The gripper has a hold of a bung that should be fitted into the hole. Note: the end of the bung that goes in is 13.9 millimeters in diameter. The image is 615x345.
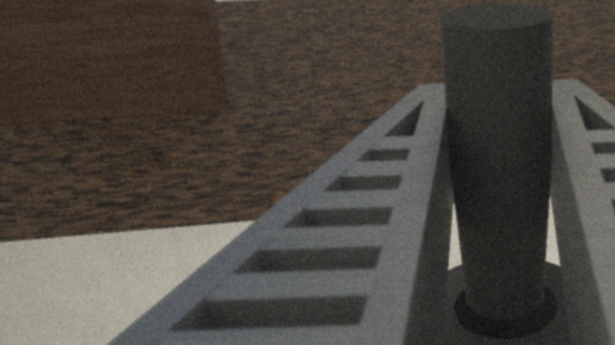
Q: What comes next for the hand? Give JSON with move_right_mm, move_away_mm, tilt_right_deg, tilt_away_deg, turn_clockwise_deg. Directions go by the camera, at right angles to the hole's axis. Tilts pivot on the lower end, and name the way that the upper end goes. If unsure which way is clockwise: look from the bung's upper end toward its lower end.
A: {"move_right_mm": 0.1, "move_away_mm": 0.0, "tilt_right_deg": 0, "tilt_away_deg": 0, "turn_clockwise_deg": 0}
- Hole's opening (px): [505, 304]
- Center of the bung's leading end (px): [504, 295]
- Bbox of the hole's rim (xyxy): [454, 274, 557, 339]
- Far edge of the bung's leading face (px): [504, 272]
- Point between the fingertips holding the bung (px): [499, 129]
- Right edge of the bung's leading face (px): [543, 294]
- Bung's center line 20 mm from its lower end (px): [500, 164]
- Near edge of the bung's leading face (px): [505, 320]
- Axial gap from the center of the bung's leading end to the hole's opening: 1.6 mm
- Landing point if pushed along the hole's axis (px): [505, 305]
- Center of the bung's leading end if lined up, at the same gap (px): [505, 295]
